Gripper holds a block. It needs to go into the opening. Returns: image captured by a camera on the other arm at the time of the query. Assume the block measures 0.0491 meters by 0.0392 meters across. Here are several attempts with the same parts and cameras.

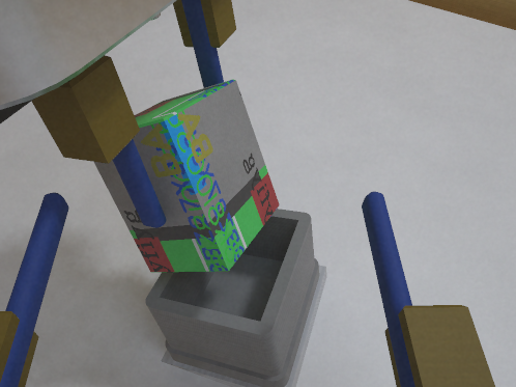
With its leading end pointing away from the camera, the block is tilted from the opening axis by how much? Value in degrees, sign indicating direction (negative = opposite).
-21.2
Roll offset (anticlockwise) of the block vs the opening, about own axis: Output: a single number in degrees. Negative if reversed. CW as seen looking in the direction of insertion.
-1.7
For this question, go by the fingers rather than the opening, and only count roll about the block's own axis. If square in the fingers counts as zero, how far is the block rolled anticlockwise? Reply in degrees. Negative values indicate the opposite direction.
+2.1
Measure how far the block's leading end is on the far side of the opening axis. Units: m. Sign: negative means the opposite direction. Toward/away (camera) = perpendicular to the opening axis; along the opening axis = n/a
0.0000
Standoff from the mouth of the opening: 0.0139 m

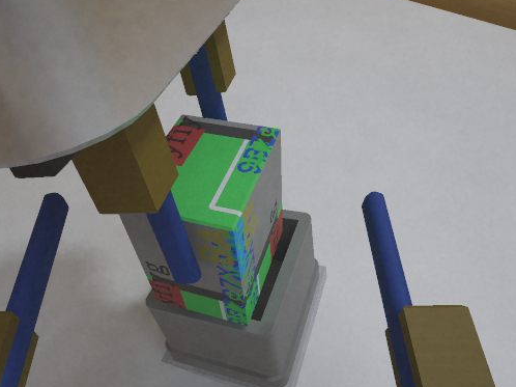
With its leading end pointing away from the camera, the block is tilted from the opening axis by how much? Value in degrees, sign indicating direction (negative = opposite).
+5.2
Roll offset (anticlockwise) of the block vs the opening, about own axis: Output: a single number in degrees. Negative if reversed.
+1.1
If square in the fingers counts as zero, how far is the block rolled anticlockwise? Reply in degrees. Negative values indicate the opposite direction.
-8.1
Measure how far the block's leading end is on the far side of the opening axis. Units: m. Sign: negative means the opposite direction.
-0.0066
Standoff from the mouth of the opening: 0.0040 m

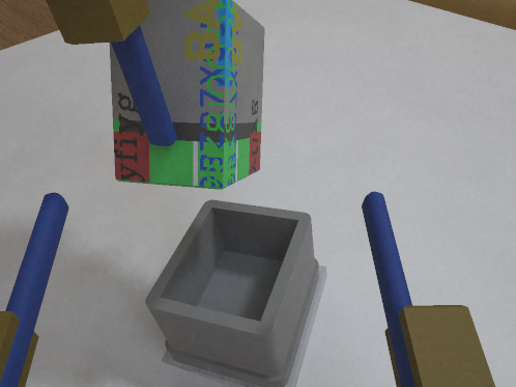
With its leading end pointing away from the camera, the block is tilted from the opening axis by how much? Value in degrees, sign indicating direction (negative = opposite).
-27.8
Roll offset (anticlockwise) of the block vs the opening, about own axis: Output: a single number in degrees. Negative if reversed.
+6.9
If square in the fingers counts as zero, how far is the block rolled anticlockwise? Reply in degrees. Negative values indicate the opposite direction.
-0.8
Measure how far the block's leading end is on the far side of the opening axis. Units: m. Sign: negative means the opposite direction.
+0.0056
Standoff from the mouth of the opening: 0.0451 m
